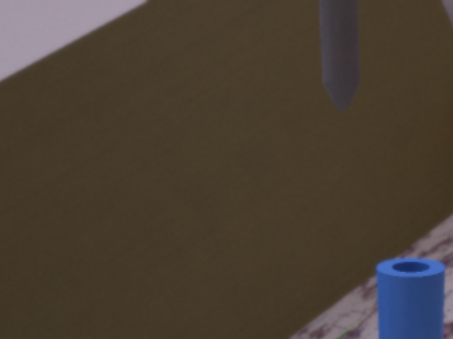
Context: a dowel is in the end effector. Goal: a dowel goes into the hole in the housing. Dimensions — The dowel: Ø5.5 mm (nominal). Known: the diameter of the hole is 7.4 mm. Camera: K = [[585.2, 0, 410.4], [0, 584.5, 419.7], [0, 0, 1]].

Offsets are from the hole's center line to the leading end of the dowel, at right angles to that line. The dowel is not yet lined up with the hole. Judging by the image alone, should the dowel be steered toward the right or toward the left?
Toward the right

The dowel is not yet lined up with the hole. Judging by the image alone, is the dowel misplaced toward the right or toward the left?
Toward the left

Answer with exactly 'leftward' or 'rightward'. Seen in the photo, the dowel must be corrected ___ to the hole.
rightward

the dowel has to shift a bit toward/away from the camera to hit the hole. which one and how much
away, 12.4 mm

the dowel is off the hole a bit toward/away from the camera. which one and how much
toward, 12.4 mm

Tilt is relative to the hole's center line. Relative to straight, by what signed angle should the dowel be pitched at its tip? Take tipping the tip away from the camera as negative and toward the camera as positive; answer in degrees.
-8.2°

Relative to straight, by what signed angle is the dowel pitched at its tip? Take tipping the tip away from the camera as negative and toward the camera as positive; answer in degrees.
+8.2°
